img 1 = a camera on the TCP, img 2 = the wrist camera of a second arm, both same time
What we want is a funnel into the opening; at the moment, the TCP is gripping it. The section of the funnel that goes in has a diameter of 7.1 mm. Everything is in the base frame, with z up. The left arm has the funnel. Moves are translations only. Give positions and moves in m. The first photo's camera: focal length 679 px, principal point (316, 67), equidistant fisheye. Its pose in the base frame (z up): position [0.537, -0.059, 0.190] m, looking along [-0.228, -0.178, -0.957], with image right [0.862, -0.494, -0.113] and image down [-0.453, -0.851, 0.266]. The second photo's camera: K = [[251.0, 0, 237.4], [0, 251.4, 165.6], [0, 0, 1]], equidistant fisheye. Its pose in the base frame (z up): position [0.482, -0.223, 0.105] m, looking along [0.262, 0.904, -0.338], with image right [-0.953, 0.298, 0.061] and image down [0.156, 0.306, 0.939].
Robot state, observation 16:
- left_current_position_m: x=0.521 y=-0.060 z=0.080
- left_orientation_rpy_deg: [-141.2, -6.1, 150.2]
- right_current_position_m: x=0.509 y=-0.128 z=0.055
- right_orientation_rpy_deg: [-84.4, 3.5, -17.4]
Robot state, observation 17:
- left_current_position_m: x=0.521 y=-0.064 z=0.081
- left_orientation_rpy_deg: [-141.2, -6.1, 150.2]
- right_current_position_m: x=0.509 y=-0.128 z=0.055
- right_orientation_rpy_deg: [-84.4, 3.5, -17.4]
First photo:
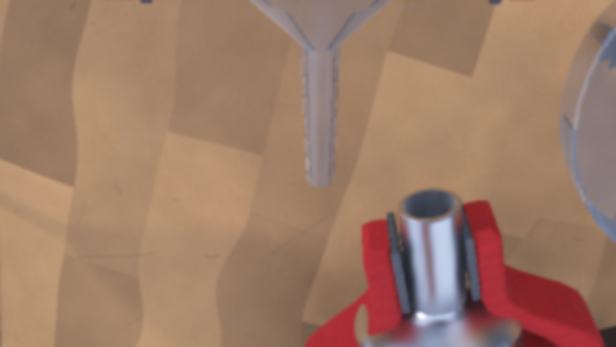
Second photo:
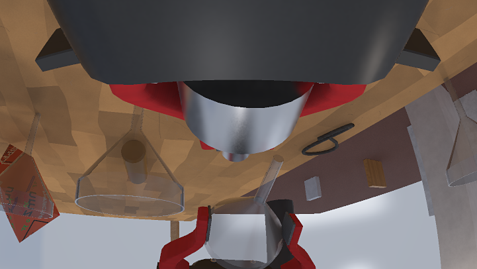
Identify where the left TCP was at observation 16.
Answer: x=0.521 y=-0.060 z=0.080

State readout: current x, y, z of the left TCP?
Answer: x=0.521 y=-0.064 z=0.081

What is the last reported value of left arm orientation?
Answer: [-141.2, -6.1, 150.2]
